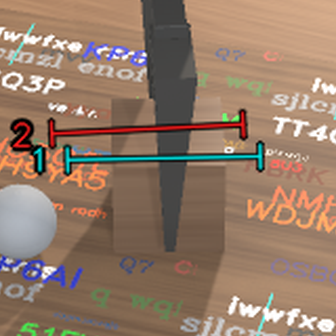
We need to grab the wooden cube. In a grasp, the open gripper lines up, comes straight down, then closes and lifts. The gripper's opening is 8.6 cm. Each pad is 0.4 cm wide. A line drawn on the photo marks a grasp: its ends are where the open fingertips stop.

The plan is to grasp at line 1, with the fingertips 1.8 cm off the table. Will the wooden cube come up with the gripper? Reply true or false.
true
